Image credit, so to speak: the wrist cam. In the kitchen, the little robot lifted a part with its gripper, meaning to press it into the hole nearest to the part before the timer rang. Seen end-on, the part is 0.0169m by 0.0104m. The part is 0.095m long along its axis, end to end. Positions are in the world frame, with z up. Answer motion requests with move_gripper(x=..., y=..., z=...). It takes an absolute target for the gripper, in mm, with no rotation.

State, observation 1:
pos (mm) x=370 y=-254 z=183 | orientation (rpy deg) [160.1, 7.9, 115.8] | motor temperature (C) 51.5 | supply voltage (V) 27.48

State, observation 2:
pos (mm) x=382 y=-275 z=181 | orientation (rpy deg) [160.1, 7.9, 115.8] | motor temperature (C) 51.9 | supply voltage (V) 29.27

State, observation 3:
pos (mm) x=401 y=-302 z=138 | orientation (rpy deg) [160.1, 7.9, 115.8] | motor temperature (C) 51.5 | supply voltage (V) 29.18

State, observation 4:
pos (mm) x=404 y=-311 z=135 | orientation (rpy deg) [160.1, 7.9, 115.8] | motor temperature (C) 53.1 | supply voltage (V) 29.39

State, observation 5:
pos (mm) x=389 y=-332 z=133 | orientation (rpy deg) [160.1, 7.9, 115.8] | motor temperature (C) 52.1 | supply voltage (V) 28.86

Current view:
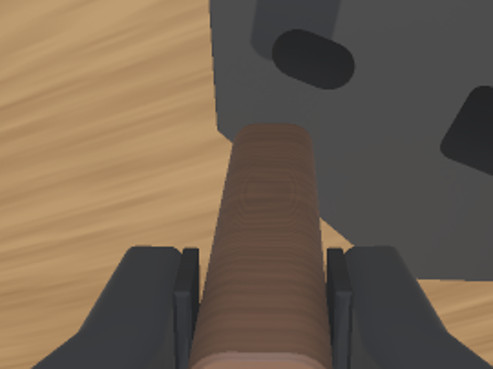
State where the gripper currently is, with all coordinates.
x=389 y=-332 z=133

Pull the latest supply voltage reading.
28.86 V

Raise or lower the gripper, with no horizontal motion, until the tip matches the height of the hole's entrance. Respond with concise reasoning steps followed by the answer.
Now at x=389 y=-332 z=133
Move by x=0 y=0 z=-16
x: 389 + 0 = 389
y: -332 + 0 = -332
z: 133 - 16 = 117
Answer: move_gripper(x=389, y=-332, z=117)

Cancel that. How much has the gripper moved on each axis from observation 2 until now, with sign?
x=7 y=-57 z=-48
